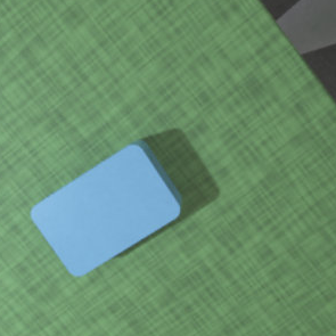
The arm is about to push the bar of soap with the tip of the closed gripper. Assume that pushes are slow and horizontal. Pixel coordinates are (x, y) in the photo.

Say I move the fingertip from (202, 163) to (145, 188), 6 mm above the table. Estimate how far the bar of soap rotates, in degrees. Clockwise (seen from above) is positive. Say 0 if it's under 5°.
0
